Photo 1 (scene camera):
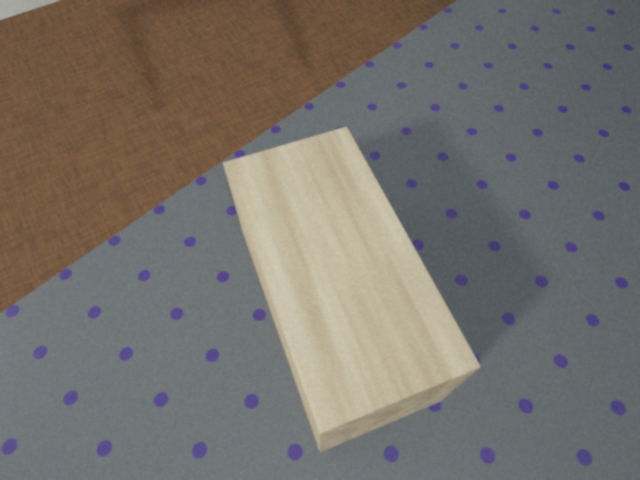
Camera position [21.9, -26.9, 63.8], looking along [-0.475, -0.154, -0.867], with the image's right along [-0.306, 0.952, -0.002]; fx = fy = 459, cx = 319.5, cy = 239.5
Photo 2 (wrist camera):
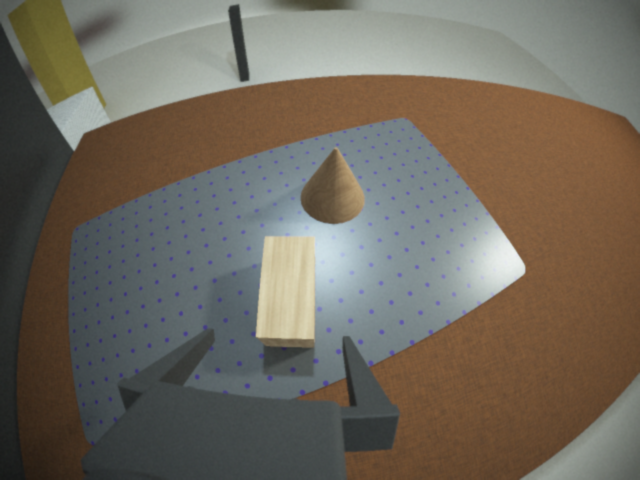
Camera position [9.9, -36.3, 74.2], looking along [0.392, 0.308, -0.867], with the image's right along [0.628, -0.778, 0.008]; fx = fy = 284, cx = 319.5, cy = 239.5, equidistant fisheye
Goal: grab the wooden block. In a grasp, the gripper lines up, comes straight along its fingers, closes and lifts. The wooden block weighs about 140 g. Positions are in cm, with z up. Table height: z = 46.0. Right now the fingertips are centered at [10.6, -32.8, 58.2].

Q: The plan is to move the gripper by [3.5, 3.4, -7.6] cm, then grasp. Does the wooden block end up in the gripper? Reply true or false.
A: true

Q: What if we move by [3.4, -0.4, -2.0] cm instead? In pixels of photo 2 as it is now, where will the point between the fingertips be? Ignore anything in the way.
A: [320, 309]

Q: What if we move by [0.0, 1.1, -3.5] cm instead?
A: [271, 338]
